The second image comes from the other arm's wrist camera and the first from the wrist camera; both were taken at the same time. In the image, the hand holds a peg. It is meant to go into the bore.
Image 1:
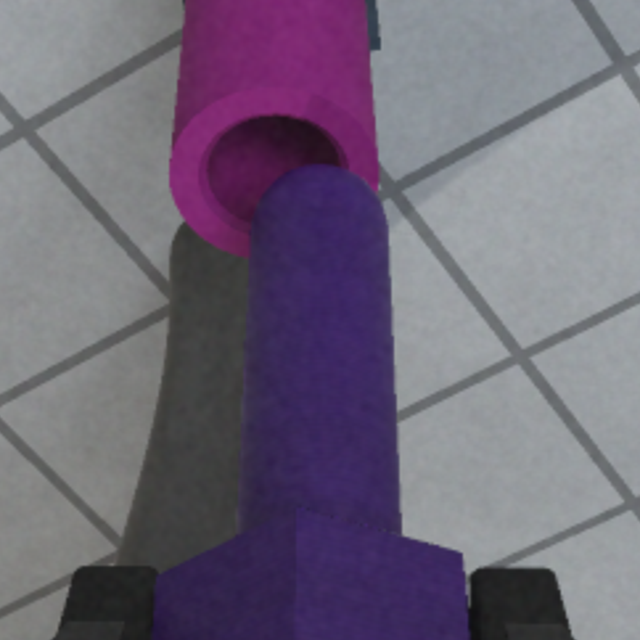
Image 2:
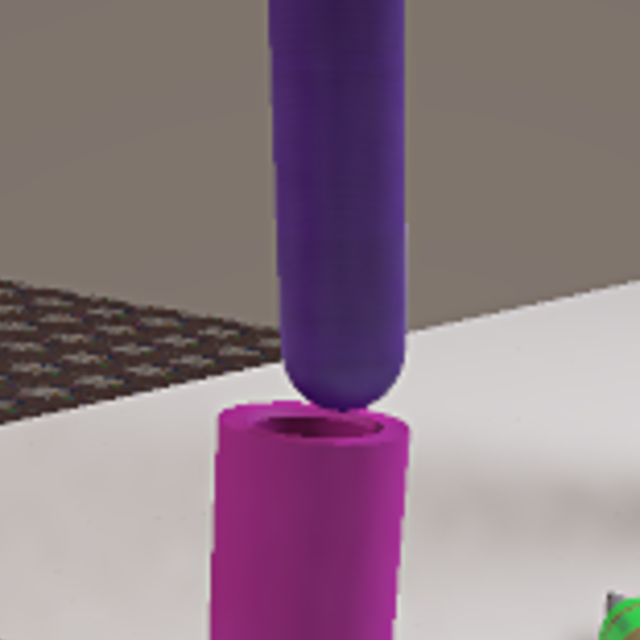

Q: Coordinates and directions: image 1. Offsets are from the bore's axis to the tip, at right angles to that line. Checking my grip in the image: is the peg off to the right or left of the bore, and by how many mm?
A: Right, 5 mm

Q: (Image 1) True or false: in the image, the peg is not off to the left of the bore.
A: True

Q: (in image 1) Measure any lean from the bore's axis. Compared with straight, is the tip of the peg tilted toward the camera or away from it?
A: The tip is tilted 6° toward the camera.

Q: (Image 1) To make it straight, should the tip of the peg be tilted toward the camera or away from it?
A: The tip should be tilted 6° away from the camera.

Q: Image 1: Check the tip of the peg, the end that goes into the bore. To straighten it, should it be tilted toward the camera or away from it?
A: Away from it
